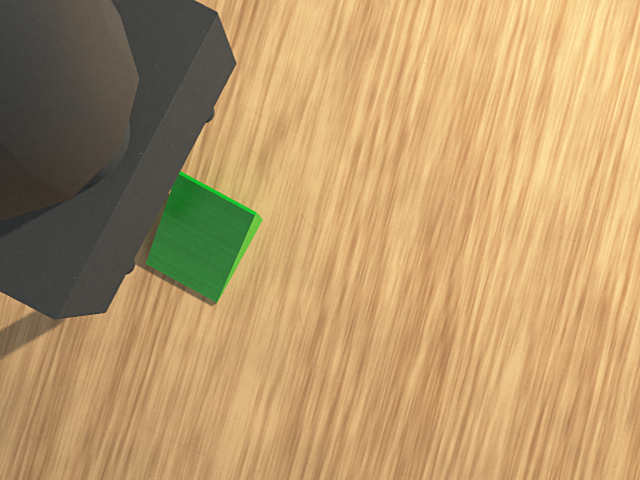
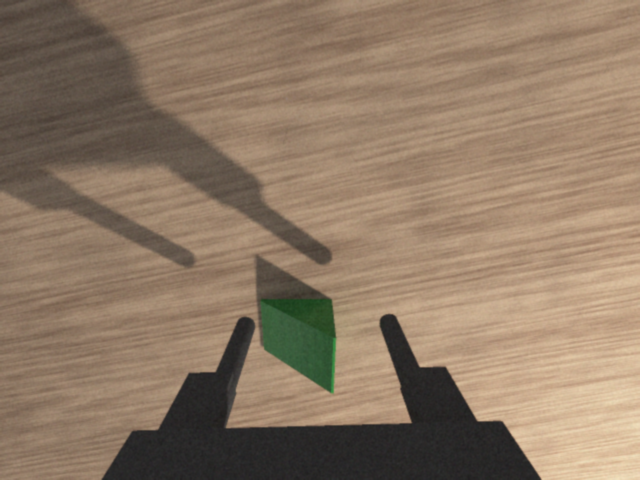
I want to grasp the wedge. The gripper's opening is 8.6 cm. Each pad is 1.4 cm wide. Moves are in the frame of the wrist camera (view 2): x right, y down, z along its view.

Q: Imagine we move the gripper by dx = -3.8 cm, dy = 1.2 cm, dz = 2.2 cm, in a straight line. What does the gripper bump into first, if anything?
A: The wedge
